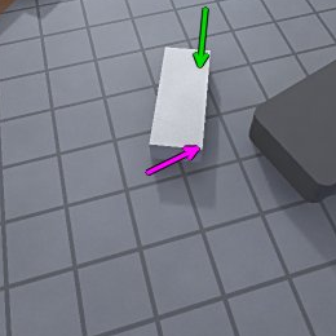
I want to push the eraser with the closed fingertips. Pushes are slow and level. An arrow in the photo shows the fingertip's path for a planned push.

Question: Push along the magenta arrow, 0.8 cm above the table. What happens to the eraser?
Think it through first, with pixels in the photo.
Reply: The push goes from (148, 172) to (196, 148).
In the photo, it goes mostly right.
The center of mass is at (182, 101).
The push's line passes below the center of mass.
Pushing right, below the center of mass, turns it counterclockwise.
Answer: It slides, and turns counterclockwise by about 15° (seen from above).
